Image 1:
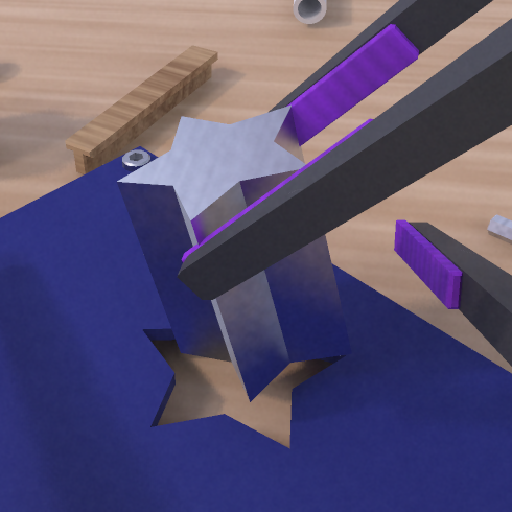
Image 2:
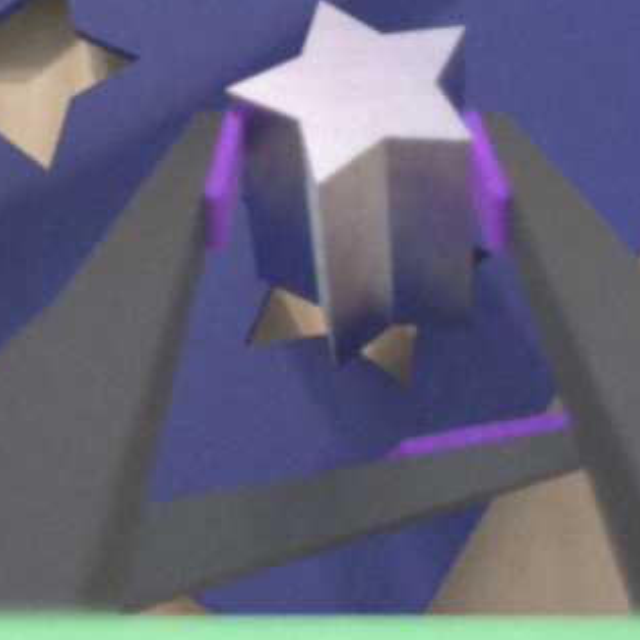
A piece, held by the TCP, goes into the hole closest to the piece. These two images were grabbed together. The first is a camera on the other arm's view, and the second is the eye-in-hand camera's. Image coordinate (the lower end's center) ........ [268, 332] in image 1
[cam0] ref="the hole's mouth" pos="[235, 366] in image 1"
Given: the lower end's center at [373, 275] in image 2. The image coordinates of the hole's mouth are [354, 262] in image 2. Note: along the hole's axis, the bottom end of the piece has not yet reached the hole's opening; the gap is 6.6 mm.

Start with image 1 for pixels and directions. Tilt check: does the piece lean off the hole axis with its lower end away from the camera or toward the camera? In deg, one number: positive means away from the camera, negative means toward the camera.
-2

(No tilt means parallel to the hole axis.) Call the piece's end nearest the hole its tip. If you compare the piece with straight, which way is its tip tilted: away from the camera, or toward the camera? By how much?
Toward the camera, 2 degrees

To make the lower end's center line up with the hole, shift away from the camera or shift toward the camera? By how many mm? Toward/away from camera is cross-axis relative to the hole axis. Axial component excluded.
toward, 1 mm

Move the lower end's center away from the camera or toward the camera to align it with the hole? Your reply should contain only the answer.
toward

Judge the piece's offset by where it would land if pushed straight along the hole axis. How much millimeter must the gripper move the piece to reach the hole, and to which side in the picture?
5 mm to the left

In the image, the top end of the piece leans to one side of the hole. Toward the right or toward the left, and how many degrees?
Toward the left, 13°

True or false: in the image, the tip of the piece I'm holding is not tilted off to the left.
True
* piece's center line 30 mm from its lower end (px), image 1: [225, 186]
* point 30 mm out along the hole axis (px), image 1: [233, 227]
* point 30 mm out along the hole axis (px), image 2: [346, 154]
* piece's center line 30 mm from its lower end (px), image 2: [362, 117]
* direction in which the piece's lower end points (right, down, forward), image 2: [0.06, 0.68, 0.73]
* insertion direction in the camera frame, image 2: [0.05, 0.50, 0.86]
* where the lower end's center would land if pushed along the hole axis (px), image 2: [374, 296]
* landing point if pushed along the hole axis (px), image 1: [268, 360]
